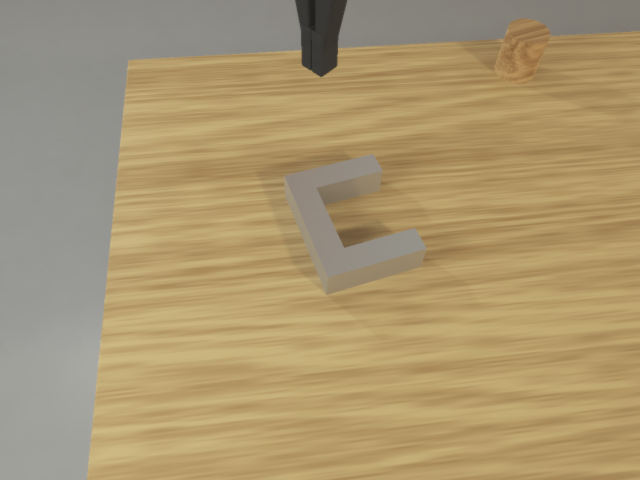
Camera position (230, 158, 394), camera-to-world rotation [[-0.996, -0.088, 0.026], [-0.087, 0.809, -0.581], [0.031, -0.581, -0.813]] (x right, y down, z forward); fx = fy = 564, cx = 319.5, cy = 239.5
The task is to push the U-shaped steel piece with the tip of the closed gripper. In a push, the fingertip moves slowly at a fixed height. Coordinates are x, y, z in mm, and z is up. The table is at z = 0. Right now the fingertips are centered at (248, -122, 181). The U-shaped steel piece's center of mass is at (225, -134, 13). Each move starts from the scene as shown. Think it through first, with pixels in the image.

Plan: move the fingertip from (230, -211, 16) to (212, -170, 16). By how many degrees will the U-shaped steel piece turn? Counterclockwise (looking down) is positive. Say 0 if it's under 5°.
Center of mass: (341, 222)
Path: (341, 155) to (359, 189)
Looking along the push, its line passes 27 mm left of the center of mass.
Pushing on the left turns it clockwise.
Answer: -14

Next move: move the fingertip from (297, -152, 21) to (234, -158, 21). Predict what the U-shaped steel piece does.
Center of mass: (341, 222)
Path: (260, 194) to (333, 194)
Looking along the push, its line passes 25 mm left of the center of mass.
Pushing on the left turns it clockwise.
Answer: It slides, and turns clockwise by about 25° (seen from above).

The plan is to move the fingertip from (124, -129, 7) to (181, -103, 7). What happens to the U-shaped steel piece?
Center of mass: (341, 222)
Path: (459, 242) to (392, 262)
Looking along the push, its line passes 47 mm left of the center of mass.
Pushing on the left turns it clockwise.
Answer: It slides, and turns clockwise by about 15° (seen from above).

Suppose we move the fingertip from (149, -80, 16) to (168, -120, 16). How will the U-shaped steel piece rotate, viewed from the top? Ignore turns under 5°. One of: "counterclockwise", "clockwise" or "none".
Center of mass: (341, 222)
Path: (433, 283) to (409, 240)
Looking along the push, its line passes 46 mm right of the center of mass.
Pushing on the right turns it counterclockwise.
Answer: counterclockwise

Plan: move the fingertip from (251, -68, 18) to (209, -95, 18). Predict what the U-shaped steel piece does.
Center of mass: (341, 222)
Path: (303, 283) to (358, 260)
Looking along the push, its line passes 42 mm right of the center of mass.
Pushing on the right turns it counterclockwise.
Answer: It slides, and turns counterclockwise by about 25° (seen from above).

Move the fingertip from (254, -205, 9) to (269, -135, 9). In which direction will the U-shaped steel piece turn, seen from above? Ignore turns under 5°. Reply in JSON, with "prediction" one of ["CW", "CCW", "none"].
Center of mass: (341, 222)
Path: (315, 162) to (289, 220)
Looking along the push, its line passes 43 mm right of the center of mass.
Pushing on the right turns it counterclockwise.
Answer: {"prediction": "CCW"}

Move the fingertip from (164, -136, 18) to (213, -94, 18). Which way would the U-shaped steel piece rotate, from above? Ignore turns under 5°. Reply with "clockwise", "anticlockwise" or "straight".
Center of mass: (341, 222)
Path: (414, 224) to (353, 260)
Looking along the push, its line passes 38 mm left of the center of mass.
Pushing on the left turns it clockwise.
Answer: clockwise

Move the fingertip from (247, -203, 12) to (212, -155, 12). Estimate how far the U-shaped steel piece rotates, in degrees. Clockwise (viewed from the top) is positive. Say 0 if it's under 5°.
Center of mass: (341, 222)
Path: (322, 162) to (357, 205)
Looking along the push, its line passes 23 mm left of the center of mass.
Pushing on the left turns it clockwise.
Answer: 18
